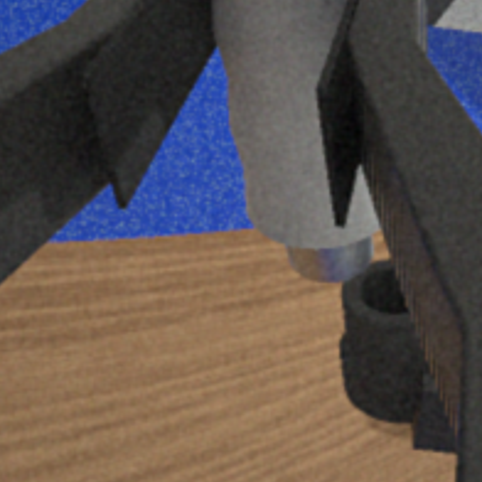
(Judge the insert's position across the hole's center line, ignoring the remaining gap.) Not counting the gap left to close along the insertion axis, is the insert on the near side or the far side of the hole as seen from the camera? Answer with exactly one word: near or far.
near
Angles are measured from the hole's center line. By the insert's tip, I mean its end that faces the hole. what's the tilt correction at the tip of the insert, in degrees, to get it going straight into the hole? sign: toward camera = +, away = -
+5.5°
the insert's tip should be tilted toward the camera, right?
yes
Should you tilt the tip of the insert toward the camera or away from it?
toward
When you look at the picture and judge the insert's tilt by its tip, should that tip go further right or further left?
The tip should go further left.
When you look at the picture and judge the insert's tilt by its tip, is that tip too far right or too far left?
The tip is too far right.
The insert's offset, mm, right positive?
-9.7 mm
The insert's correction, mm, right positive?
9.7 mm
